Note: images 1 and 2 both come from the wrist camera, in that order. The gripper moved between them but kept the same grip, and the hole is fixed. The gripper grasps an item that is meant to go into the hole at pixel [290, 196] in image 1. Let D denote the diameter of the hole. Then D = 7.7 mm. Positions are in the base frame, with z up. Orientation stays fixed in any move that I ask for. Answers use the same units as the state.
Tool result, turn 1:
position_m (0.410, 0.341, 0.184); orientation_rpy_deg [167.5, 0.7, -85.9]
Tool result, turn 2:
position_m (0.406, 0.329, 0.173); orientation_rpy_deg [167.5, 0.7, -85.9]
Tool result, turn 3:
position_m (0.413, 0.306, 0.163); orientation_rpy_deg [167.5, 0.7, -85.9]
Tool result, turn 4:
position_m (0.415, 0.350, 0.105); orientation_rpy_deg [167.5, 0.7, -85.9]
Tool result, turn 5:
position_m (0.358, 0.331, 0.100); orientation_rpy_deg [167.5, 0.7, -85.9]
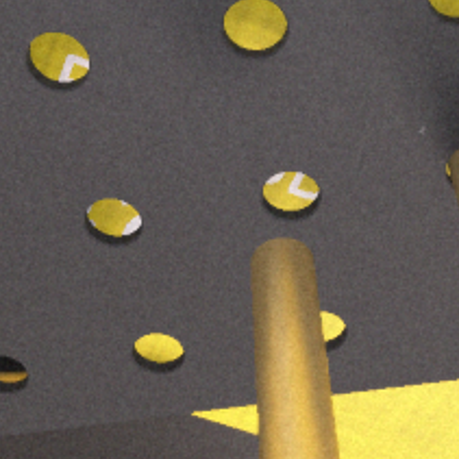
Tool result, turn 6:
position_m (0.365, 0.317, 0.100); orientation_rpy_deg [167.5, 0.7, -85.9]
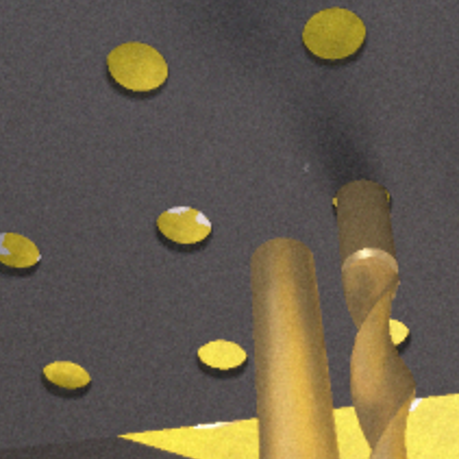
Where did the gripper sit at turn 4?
(0.415, 0.350, 0.105)

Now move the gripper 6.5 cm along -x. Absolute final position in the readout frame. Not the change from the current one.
(0.300, 0.317, 0.100)
